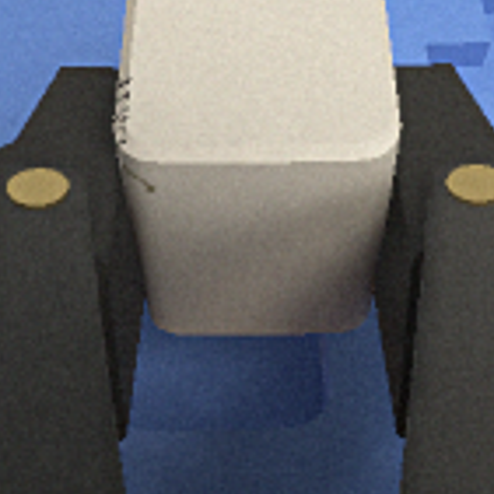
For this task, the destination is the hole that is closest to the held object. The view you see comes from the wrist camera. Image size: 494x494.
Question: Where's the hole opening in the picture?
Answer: [213, 326]

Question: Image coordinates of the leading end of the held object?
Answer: [258, 245]

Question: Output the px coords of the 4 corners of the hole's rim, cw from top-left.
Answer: [102, 228], [315, 227], [335, 424], [98, 429]

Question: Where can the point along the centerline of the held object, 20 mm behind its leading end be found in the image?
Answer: [257, 136]

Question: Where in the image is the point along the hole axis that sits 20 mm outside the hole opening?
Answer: [219, 257]

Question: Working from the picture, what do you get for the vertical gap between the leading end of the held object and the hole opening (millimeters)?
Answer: 15.1

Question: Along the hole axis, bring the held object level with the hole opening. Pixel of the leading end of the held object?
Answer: [250, 297]

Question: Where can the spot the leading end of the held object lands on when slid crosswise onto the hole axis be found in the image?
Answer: [217, 276]

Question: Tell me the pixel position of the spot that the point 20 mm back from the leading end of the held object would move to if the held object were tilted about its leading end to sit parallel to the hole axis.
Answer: [273, 152]

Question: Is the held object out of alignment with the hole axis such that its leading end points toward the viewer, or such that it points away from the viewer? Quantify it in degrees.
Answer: 4 degrees toward

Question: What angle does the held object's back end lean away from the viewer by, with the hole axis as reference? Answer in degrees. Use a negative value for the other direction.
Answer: 4

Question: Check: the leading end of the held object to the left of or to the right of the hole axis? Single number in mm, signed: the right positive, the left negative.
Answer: 3.8

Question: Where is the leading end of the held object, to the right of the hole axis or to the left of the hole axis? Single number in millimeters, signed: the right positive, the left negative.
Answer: 3.8

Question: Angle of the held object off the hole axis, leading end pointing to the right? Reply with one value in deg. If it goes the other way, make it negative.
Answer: 4

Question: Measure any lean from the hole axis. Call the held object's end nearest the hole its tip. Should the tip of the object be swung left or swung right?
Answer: It should be swung left.

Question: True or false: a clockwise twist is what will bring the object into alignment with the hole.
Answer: False

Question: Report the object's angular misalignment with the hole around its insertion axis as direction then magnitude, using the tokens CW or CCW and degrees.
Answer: CW 3

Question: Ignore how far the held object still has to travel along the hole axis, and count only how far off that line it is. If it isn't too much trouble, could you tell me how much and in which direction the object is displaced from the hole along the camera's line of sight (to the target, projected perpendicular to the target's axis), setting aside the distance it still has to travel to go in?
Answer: 4.2 mm away from the camera

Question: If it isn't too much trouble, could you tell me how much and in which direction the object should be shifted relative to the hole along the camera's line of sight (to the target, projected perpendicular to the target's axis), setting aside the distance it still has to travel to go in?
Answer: 4.2 mm toward the camera

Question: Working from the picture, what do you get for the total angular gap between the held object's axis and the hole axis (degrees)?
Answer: 6
